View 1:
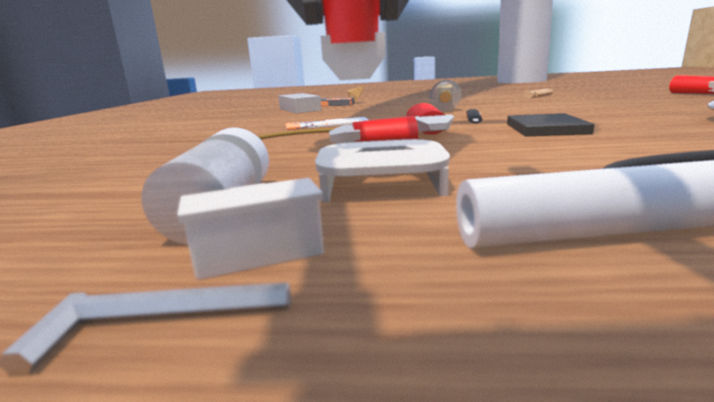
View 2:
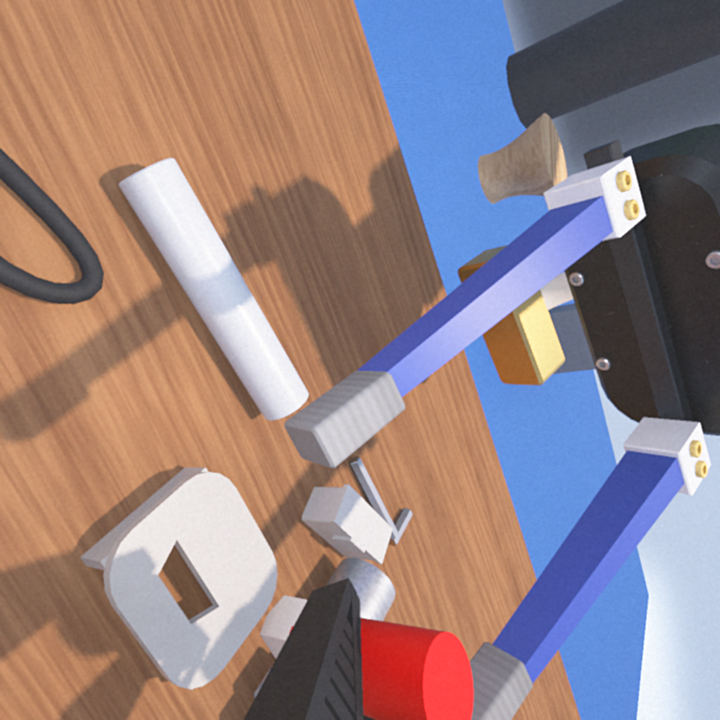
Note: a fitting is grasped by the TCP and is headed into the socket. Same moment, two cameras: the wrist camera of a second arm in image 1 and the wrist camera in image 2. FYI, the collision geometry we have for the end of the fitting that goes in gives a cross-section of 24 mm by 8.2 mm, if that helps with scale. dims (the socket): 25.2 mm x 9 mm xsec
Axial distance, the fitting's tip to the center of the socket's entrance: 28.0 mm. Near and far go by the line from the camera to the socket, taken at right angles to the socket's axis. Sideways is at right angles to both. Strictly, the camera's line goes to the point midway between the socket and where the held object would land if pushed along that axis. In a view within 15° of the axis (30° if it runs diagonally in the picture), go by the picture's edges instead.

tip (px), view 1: (354, 79)
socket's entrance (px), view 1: (384, 148)
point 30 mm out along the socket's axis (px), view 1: (382, 72)
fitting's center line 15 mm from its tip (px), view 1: (352, 38)
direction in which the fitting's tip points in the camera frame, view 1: [0.05, 0.94, 0.33]
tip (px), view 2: (272, 639)
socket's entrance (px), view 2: (187, 586)
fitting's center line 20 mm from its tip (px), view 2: (335, 656)
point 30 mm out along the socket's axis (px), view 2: (262, 603)
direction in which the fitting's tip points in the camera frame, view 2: [-0.79, 0.13, 0.59]
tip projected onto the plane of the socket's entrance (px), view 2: (202, 619)
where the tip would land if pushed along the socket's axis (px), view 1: (358, 149)

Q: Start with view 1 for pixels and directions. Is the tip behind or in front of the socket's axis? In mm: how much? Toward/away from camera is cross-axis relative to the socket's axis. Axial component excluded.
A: 1.2 mm behind

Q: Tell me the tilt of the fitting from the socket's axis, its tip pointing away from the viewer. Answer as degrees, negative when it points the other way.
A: 0

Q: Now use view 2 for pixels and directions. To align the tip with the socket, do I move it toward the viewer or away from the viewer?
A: toward

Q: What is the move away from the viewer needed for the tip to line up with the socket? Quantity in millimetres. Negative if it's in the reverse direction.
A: -8.6
